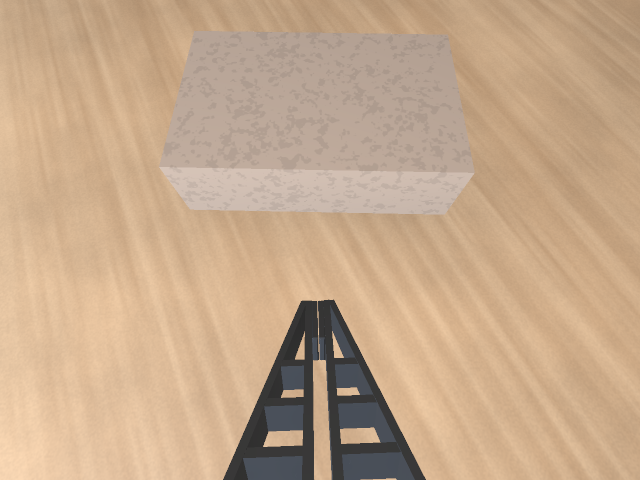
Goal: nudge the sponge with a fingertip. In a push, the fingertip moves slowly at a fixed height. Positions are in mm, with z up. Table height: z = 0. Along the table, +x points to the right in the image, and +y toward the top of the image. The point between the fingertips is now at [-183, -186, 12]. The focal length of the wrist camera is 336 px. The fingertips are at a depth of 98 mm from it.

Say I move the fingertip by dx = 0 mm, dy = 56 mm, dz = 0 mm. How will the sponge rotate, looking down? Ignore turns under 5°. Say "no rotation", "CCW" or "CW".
no rotation

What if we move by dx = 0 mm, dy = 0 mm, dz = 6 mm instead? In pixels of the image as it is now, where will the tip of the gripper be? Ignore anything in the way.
[317, 306]
